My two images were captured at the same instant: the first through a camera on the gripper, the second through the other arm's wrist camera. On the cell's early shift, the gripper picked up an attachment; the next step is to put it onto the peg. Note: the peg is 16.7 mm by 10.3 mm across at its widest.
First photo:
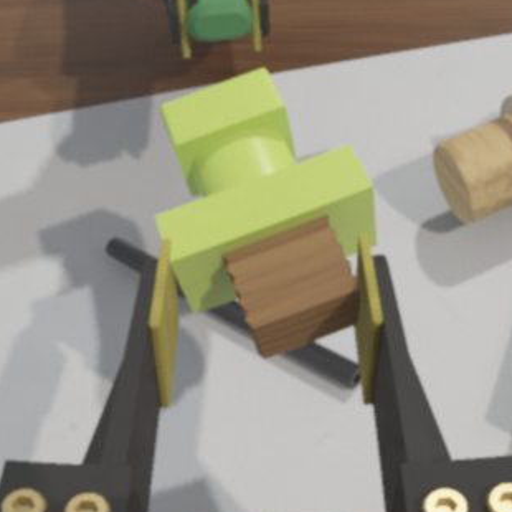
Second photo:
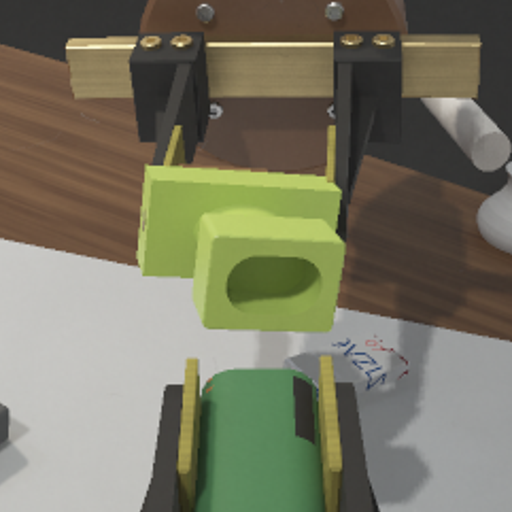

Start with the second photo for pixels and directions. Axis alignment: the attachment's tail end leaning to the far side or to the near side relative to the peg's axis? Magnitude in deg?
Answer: Far side, 11°
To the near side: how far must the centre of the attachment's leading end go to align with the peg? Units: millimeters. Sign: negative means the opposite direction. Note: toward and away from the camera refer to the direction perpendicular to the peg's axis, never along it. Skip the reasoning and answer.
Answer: 3.9
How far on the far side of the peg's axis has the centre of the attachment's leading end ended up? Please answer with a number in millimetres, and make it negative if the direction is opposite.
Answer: 3.9
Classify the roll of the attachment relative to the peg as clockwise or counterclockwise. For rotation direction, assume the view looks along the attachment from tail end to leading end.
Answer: Counterclockwise
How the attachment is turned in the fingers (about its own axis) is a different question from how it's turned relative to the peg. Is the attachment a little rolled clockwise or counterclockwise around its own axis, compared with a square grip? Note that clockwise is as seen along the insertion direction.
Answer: Counterclockwise
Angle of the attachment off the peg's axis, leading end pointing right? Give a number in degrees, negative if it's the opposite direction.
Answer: 12
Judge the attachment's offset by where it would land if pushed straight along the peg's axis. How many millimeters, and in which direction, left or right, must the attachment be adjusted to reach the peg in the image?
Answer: 2.8 mm, left
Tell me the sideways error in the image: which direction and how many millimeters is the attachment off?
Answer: Right, 2.8 mm
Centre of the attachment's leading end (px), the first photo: [220, 113]
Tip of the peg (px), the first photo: [220, 25]
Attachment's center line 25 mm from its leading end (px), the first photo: [257, 200]
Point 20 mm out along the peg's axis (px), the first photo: [227, 67]
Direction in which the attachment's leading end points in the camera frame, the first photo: [-0.26, -0.69, 0.67]
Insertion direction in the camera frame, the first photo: [-0.04, -0.58, 0.81]
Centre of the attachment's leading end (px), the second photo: [274, 285]
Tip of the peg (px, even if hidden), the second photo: [259, 388]
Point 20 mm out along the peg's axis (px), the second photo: [258, 308]
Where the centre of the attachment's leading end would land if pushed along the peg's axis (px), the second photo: [278, 407]
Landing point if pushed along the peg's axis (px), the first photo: [210, 40]
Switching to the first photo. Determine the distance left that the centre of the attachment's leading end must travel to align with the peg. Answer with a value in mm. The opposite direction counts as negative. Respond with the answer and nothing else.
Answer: -3.0
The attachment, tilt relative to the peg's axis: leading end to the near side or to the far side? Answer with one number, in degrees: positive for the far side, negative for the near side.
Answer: -12
